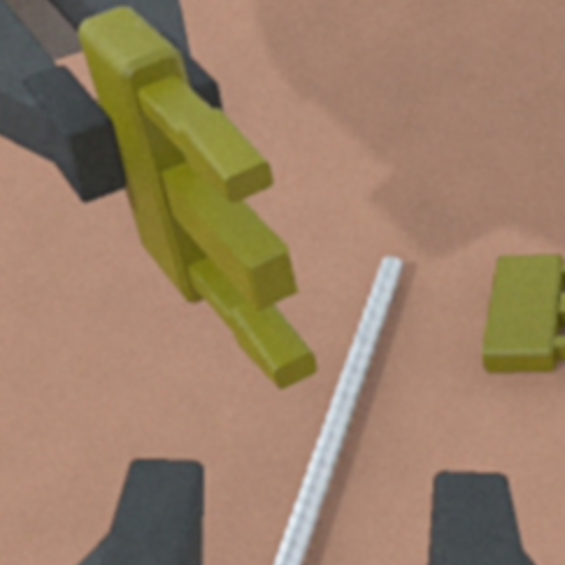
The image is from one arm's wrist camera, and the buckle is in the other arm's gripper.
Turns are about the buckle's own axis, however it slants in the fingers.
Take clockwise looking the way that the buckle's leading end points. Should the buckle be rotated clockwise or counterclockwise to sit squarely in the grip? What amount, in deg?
counterclockwise, 3.0°
